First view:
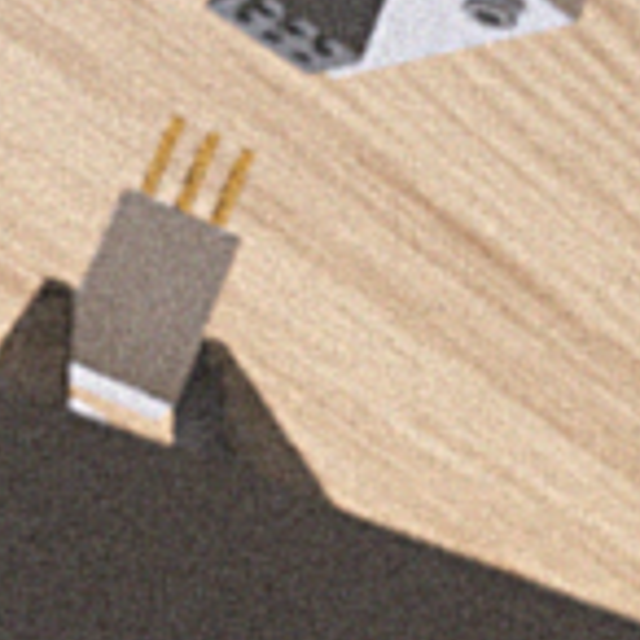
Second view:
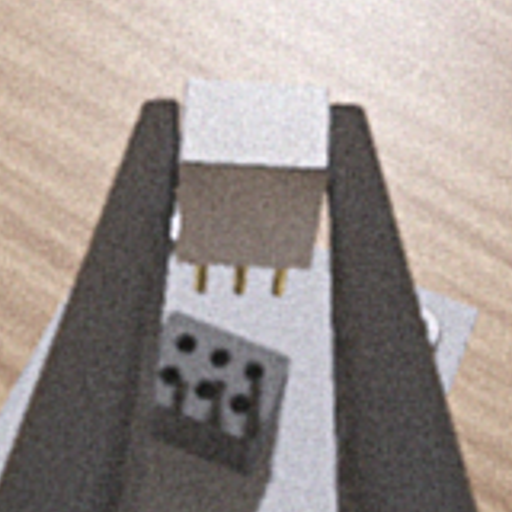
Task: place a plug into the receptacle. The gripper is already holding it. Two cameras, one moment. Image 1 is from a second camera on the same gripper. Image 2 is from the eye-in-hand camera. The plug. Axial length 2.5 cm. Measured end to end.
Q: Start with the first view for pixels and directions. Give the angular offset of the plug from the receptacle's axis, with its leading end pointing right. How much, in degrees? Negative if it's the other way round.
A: 0

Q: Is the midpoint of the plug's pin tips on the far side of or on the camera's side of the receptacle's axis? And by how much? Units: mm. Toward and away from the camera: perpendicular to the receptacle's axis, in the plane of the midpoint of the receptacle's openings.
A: far side, 6 mm

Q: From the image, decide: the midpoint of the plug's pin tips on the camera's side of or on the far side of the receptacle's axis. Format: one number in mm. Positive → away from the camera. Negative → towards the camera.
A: 6

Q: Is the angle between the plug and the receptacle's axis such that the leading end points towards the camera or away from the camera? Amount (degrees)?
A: 0 degrees

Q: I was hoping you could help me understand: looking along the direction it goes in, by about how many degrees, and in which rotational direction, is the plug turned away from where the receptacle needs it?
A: 22° counterclockwise

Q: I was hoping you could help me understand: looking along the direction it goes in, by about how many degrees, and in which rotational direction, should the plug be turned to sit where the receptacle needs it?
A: 22° clockwise

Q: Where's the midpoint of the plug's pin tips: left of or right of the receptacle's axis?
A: left

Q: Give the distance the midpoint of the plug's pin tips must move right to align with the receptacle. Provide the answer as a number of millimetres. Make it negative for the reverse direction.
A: 2

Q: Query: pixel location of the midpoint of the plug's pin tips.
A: (210, 139)

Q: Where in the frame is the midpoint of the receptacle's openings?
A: (283, 34)

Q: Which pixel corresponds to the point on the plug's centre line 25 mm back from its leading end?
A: (107, 386)

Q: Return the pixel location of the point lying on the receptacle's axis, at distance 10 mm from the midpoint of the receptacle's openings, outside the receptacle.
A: (242, 132)

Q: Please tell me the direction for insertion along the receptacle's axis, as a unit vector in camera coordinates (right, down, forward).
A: [0.38, -0.90, 0.22]

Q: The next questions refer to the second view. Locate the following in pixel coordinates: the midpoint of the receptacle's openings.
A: (212, 373)

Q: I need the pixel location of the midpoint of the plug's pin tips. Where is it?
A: (239, 271)

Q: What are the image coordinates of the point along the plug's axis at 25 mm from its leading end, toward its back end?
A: (256, 124)

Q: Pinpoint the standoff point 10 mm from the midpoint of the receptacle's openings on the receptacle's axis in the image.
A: (216, 328)

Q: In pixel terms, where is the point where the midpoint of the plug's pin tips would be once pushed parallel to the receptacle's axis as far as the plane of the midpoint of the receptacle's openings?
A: (234, 318)

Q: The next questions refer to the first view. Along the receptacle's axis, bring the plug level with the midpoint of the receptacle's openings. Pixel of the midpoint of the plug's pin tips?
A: (249, 46)
